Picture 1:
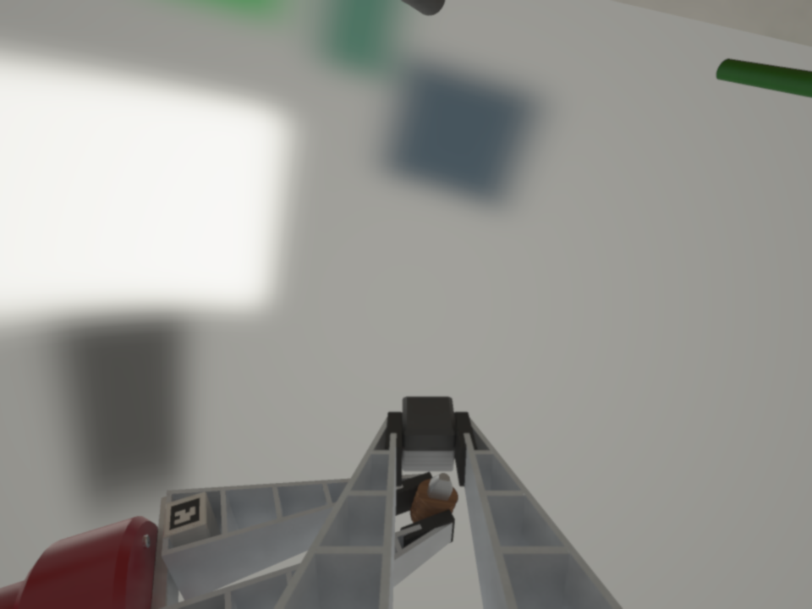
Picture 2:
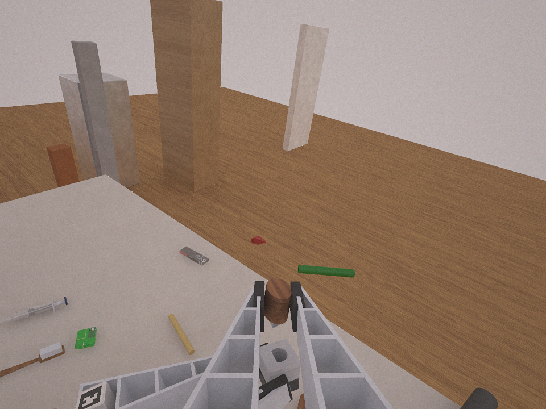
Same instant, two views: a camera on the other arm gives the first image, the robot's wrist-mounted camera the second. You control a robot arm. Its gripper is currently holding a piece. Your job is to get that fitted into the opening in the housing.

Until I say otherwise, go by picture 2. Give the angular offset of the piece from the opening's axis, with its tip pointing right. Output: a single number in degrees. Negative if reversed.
-6

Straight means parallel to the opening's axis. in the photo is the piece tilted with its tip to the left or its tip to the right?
left

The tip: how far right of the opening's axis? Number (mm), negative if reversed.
-4.3

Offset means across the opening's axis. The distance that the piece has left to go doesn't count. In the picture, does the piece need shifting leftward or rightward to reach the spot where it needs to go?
It needs shifting rightward.

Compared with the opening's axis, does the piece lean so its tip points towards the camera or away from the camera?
away

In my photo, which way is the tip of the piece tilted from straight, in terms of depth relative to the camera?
Away from the camera

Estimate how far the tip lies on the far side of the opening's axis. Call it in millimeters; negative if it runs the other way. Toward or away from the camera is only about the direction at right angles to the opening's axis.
7.4

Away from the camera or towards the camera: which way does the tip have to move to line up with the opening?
towards
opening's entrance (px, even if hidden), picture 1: (427, 450)
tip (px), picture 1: (444, 477)
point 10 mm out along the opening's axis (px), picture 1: (426, 465)
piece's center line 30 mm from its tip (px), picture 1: (429, 515)
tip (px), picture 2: (273, 324)
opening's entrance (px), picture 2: (278, 354)
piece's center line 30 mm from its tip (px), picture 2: (278, 291)
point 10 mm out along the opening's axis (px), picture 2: (279, 342)
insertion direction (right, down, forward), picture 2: [-0.02, 0.95, 0.30]
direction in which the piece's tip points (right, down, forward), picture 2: [-0.11, 0.88, 0.47]
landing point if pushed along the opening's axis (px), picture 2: (272, 345)
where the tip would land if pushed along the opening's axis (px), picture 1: (446, 452)

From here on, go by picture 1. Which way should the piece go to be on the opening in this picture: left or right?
left

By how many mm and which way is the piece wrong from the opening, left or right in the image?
8.5 mm right
